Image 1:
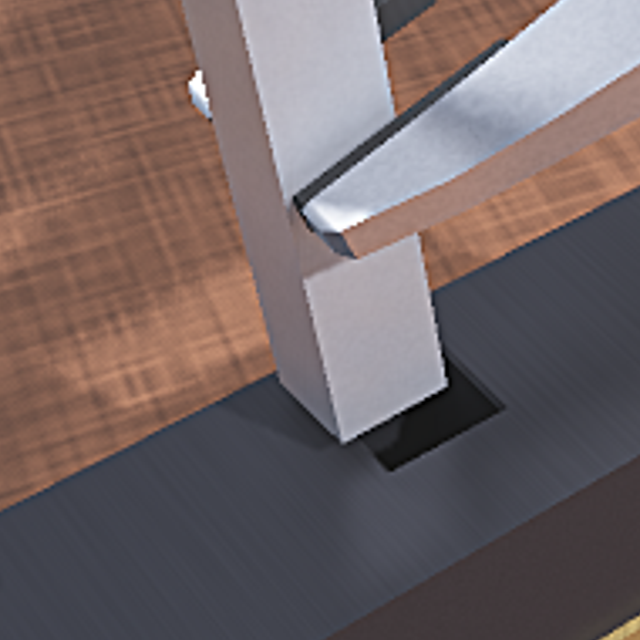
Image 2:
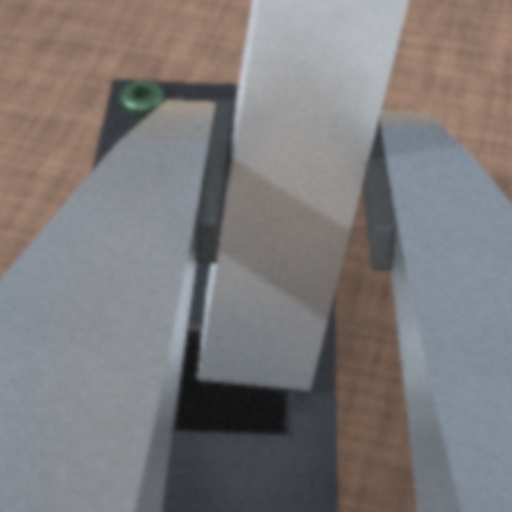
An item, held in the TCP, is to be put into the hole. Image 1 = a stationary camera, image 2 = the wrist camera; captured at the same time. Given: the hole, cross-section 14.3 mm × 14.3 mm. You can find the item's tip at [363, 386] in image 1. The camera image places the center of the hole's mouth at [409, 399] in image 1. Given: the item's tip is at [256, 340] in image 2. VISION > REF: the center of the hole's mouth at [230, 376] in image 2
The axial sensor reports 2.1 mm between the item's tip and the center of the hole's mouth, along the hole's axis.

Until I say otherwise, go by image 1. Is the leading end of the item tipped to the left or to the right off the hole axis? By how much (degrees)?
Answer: right, 3 degrees
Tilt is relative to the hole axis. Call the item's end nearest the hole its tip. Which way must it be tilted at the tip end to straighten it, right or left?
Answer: left
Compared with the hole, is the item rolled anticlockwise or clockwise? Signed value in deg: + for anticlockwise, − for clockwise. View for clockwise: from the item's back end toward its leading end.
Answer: 0
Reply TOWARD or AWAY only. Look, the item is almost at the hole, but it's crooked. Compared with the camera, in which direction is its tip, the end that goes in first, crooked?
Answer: TOWARD
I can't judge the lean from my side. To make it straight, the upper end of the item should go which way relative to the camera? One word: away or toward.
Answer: toward
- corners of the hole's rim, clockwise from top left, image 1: [318, 391], [428, 334], [501, 407], [389, 468]
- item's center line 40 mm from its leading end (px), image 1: [294, 79]
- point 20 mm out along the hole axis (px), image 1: [392, 265]
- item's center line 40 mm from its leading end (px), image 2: [306, 92]
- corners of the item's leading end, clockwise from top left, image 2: [206, 293], [310, 304], [309, 392], [197, 381]
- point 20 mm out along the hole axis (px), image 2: [232, 265]
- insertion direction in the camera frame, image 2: [-0.06, 0.81, 0.59]
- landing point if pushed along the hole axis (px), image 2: [255, 351]
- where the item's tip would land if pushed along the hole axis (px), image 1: [365, 399]
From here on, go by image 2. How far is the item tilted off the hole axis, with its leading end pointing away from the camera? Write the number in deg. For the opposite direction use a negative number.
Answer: -1
